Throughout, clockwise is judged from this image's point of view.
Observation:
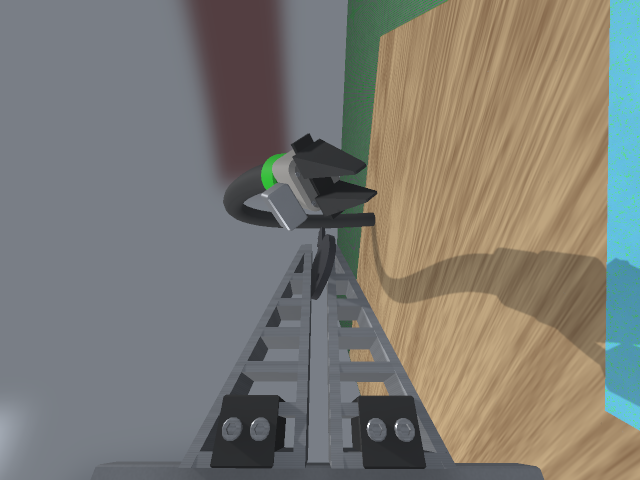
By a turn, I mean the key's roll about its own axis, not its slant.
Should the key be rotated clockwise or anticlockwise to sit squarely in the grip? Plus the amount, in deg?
20° anticlockwise
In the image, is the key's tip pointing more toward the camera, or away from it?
Away
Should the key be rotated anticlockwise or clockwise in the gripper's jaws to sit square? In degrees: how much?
20° anticlockwise
